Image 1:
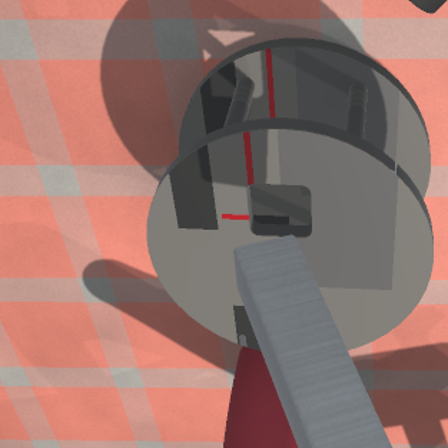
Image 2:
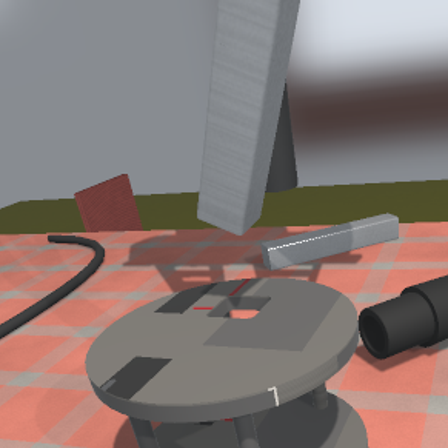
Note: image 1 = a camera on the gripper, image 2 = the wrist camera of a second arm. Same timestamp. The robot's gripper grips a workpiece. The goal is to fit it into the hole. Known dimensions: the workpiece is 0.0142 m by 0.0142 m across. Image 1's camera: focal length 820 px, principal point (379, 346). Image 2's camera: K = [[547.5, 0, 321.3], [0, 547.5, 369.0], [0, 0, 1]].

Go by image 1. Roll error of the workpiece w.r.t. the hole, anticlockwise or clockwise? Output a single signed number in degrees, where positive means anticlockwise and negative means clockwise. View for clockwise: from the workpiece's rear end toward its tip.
-0.8
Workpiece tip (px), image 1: (266, 263)
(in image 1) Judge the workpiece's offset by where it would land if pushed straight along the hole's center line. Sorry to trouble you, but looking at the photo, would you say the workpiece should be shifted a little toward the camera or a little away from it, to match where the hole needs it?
away
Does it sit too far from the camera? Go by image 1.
No.
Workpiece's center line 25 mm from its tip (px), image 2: (241, 130)
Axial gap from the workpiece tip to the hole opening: 26.0 mm
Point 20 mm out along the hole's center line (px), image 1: (270, 262)
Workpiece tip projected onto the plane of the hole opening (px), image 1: (278, 196)
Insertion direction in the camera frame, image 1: [0.02, -0.71, 0.70]
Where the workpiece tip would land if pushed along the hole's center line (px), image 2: (245, 300)
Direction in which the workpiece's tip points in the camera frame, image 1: [-0.37, -0.74, 0.56]
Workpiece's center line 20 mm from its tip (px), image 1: (293, 328)
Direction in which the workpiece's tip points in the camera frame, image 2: [-0.24, 0.69, 0.68]
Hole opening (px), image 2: (239, 306)
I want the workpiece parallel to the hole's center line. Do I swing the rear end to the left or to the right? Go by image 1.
Left
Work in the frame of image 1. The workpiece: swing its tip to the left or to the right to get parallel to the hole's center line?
Right
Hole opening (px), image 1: (279, 211)
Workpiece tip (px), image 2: (229, 216)
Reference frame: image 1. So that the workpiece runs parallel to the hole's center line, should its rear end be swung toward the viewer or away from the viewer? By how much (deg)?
2.0° toward
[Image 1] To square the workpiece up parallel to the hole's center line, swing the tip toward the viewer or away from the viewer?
Away
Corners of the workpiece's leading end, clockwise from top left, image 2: (194, 217), (218, 198), (261, 216), (240, 236)
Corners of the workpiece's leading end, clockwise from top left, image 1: (233, 247), (295, 233), (296, 277), (237, 291)
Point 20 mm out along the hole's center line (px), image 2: (226, 242)
